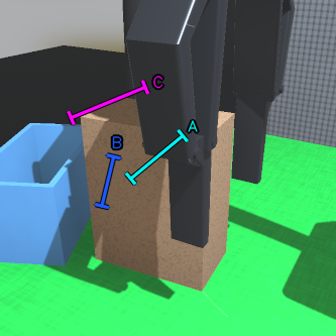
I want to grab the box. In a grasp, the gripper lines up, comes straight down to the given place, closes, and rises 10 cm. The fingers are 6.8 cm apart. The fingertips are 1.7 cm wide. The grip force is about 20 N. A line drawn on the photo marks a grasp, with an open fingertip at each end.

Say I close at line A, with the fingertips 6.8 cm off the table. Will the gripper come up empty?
No
